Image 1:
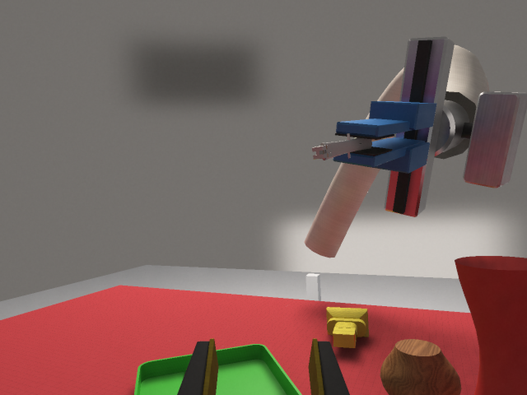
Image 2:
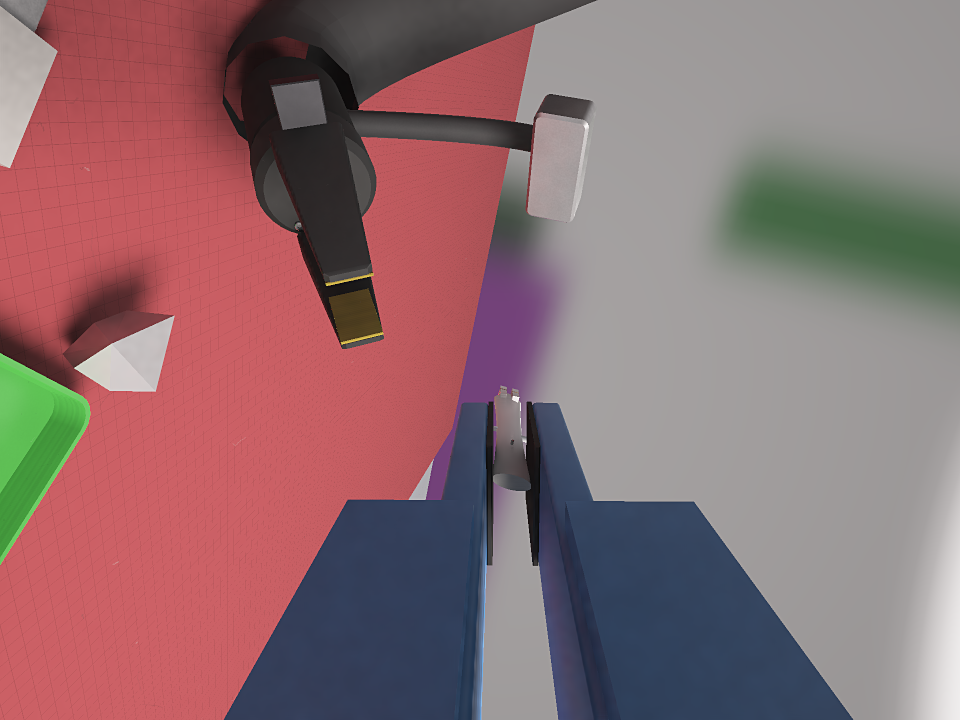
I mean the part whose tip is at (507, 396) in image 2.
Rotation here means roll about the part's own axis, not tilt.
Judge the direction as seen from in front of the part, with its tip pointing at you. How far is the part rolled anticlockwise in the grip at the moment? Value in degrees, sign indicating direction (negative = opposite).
15
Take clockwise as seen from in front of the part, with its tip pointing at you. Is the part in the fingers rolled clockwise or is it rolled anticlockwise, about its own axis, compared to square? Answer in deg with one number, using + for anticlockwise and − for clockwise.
15
